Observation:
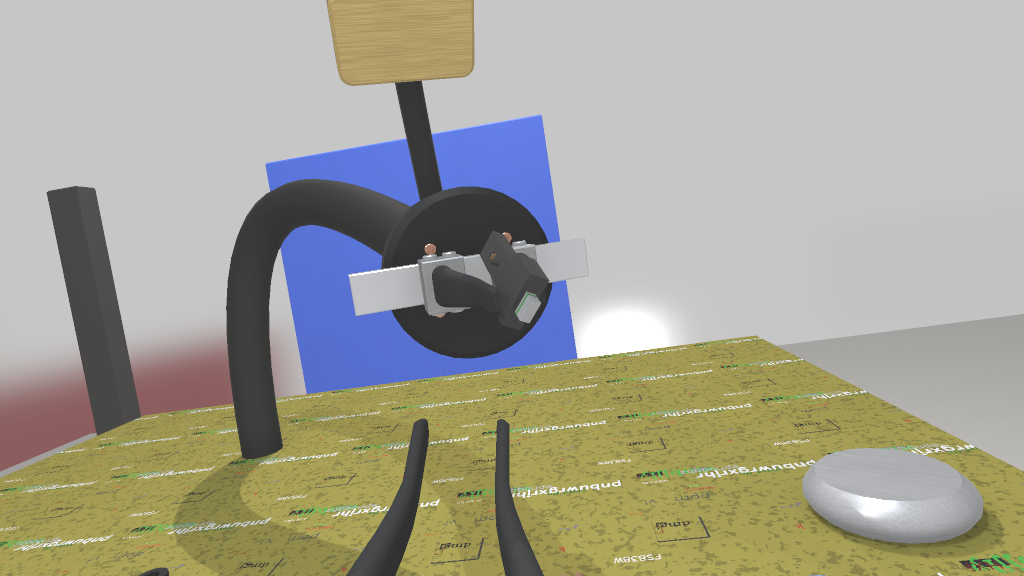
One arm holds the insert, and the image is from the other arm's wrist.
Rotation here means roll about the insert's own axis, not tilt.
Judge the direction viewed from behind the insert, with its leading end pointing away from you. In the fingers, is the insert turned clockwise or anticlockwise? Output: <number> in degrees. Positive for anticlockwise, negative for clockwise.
29.5
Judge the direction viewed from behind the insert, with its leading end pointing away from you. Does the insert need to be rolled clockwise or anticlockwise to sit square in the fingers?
Clockwise
